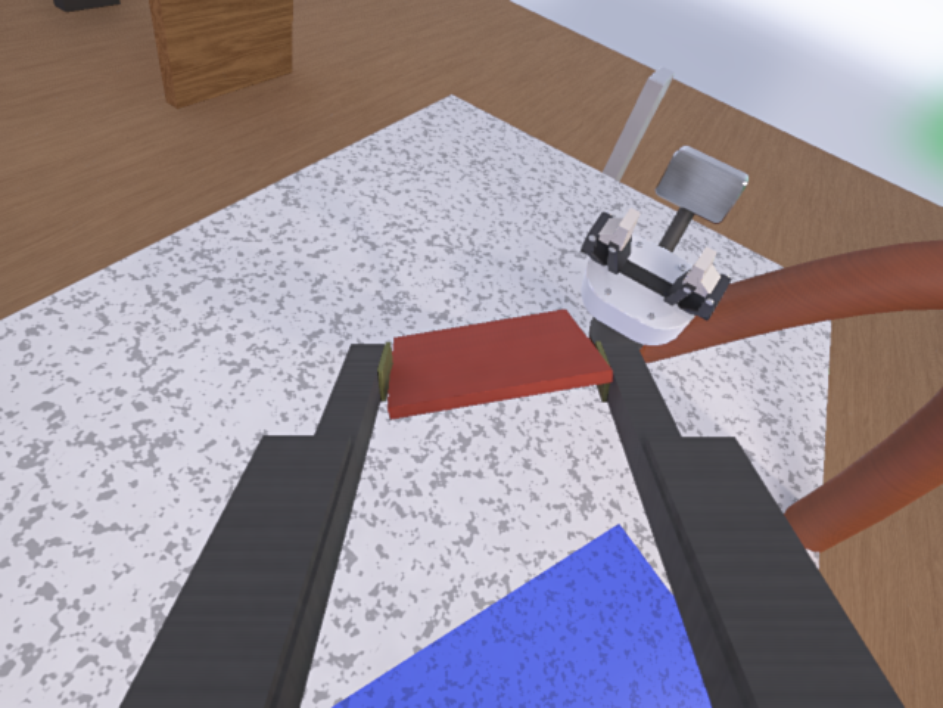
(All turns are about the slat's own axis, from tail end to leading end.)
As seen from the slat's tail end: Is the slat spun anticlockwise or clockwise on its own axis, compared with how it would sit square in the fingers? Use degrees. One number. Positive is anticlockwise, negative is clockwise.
7.8
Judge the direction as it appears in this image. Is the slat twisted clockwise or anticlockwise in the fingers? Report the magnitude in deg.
7.8° anticlockwise
